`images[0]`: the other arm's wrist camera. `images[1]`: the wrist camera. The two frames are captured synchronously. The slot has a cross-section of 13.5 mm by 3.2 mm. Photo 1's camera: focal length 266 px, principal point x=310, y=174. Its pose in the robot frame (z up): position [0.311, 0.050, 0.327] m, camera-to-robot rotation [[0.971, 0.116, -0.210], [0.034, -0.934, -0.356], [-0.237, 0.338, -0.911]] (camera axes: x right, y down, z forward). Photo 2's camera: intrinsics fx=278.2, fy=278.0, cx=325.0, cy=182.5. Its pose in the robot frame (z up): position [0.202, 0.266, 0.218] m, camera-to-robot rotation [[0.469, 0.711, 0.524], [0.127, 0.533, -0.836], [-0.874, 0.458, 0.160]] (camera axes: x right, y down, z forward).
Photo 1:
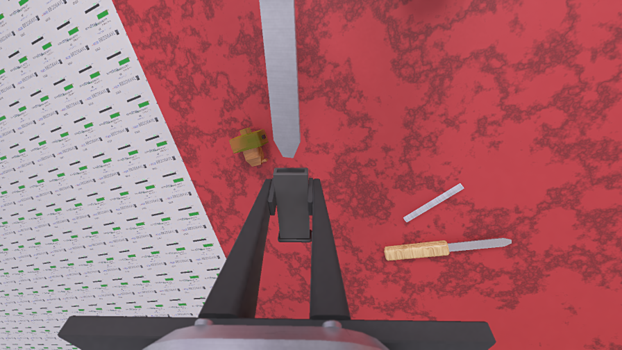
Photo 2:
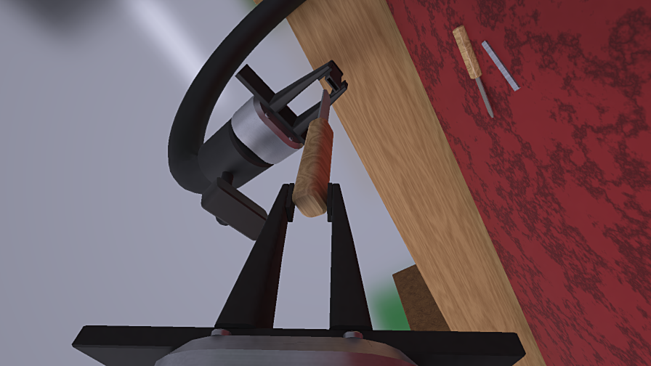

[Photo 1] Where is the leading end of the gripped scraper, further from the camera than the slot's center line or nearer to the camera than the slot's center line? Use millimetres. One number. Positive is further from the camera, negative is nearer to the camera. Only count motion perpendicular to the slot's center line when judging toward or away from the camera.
-5.4
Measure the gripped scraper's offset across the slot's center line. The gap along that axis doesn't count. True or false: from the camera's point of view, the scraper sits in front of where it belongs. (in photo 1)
True
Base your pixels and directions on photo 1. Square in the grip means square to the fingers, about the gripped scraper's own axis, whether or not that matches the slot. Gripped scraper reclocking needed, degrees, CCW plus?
-25°
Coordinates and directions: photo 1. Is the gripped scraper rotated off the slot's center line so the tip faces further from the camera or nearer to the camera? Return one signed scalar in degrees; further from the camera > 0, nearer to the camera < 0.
0
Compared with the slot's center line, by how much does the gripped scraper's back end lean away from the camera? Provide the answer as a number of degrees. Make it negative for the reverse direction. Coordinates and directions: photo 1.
0
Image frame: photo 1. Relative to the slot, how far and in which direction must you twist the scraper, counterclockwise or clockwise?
Twist it 13° counterclockwise.
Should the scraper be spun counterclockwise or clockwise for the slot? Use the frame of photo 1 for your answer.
Counterclockwise
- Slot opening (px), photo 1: x=290, y=170
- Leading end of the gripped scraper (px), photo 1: x=288, y=157
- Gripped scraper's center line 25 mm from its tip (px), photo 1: x=284, y=101
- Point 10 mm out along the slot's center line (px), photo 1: x=289, y=152
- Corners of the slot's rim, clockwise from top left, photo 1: x=277, y=169, x=304, y=168, x=304, y=172, x=276, y=172
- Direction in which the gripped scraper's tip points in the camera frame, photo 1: [0.02, 0.84, 0.54]
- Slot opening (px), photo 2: x=332, y=84
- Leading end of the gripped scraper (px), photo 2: x=327, y=92
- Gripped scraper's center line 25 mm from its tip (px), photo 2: x=325, y=103
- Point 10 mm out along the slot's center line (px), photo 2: x=332, y=88
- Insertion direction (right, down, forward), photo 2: [0.06, -0.62, 0.78]
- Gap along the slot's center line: 10.6 mm
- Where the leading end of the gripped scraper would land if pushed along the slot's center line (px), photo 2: x=328, y=88
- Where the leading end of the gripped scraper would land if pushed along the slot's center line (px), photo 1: x=289, y=176
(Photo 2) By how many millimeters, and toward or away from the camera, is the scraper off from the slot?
4.1 mm away from the camera.
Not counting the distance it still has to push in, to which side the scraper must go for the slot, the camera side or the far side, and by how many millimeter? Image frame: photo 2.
To the camera side, 4.1 mm.
